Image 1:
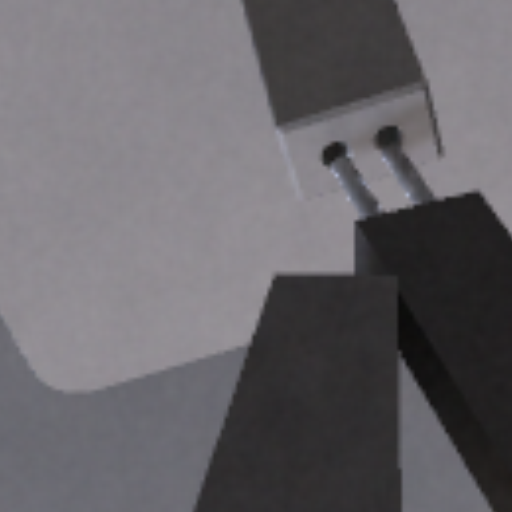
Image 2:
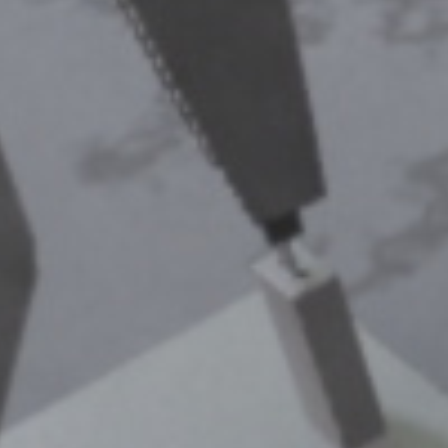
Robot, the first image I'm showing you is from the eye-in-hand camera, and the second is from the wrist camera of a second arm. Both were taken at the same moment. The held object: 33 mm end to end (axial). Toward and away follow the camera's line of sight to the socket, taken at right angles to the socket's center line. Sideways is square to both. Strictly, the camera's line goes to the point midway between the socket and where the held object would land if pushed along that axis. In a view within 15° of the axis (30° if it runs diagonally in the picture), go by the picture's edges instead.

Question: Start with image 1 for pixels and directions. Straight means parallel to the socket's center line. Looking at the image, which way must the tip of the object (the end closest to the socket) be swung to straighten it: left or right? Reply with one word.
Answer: right

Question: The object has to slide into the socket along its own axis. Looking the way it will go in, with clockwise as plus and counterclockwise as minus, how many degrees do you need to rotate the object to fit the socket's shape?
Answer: -13.2°
